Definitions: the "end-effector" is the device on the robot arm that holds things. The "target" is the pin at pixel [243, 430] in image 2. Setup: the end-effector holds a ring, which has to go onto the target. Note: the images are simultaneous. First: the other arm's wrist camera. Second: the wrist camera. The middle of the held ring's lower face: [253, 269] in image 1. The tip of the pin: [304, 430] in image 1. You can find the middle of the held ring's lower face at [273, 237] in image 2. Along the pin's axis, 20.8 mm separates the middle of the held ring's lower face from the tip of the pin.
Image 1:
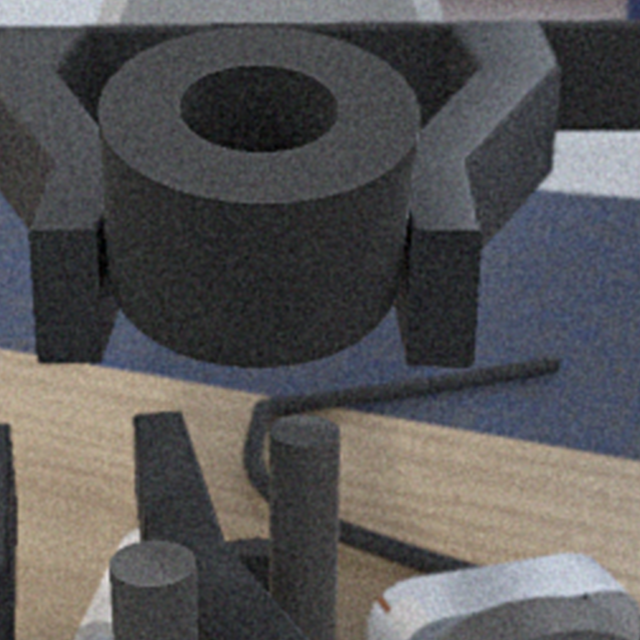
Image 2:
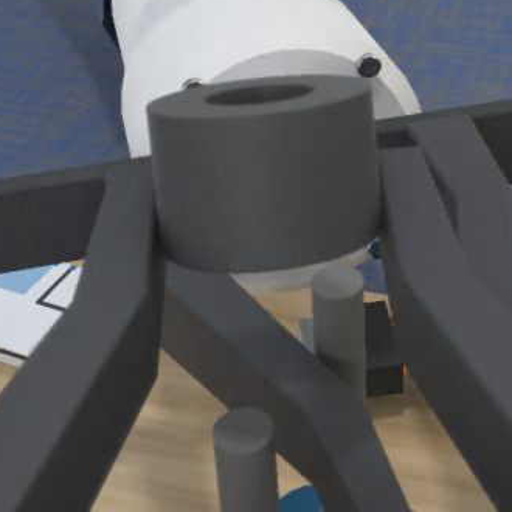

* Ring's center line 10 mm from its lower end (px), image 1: [256, 179]
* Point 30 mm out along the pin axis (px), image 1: [307, 145]
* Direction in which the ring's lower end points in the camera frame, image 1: [0.00, 0.75, 0.66]
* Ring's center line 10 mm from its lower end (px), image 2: [265, 155]
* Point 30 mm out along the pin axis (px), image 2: [225, 227]
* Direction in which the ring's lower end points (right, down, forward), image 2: [0.08, 0.99, 0.13]
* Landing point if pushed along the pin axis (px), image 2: [282, 368]
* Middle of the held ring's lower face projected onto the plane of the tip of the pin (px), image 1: [254, 474]

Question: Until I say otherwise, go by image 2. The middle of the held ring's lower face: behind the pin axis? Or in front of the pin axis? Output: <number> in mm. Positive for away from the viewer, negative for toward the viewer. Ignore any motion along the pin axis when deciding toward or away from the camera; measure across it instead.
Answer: 10

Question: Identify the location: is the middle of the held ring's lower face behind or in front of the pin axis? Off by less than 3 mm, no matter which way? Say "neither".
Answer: Behind

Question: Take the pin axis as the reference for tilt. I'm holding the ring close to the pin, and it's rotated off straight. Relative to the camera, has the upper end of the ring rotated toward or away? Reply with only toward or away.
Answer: away

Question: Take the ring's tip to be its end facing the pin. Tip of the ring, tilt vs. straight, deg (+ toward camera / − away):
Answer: 21°

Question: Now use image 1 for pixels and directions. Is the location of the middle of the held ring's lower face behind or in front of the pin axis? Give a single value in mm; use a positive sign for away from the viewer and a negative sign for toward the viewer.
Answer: -10
